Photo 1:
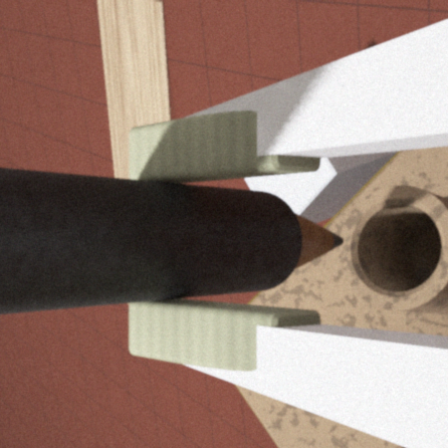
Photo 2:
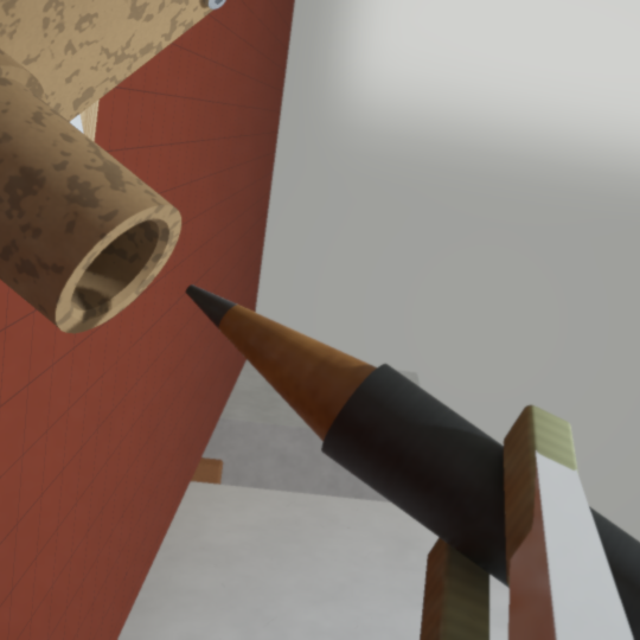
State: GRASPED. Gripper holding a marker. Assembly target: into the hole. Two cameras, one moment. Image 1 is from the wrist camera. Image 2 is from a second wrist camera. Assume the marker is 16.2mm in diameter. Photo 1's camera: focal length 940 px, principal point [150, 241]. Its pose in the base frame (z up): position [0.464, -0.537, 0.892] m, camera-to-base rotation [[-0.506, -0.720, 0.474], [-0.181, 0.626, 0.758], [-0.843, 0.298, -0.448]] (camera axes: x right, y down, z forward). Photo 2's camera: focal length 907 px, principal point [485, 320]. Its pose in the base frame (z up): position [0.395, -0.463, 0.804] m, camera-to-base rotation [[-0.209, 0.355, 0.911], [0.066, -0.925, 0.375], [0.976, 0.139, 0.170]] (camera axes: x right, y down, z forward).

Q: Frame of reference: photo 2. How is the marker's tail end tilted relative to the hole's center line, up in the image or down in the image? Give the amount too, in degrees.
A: 3 deg up
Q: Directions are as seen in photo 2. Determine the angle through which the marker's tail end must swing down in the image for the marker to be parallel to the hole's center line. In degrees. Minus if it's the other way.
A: +3
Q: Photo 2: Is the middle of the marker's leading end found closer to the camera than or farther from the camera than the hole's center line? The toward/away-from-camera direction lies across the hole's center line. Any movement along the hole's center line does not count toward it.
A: Farther
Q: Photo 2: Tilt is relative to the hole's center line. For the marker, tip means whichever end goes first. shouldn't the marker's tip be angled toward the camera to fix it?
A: yes
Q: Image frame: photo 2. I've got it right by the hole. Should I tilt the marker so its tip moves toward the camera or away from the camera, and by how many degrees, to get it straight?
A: Tip toward the camera, 5°
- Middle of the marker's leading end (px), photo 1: [339, 241]
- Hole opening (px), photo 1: [396, 247]
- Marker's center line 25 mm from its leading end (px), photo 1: [277, 241]
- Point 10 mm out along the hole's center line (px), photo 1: [374, 242]
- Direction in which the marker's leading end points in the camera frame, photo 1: [0.58, 0.00, 0.82]
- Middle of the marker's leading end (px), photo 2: [189, 288]
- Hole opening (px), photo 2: [121, 269]
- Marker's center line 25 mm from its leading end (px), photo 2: [318, 381]
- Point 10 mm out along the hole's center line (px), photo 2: [173, 312]
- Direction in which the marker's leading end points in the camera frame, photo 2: [-0.82, -0.56, 0.13]
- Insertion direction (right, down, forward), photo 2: [-0.78, -0.62, 0.06]
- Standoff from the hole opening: 6.8 mm
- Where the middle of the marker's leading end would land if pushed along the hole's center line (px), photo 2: [155, 261]
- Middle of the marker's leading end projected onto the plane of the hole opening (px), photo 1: [355, 244]
